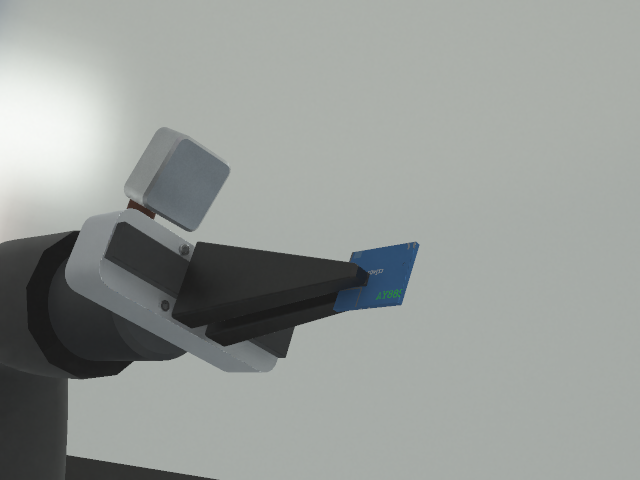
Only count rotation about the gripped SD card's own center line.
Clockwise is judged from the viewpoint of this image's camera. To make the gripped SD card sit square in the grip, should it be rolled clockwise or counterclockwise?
Counterclockwise

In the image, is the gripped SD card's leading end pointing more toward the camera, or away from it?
Toward

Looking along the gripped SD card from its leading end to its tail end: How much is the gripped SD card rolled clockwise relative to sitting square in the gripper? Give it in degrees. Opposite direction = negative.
4

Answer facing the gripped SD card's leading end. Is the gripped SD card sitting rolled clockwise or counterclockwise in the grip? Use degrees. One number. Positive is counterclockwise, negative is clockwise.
-4
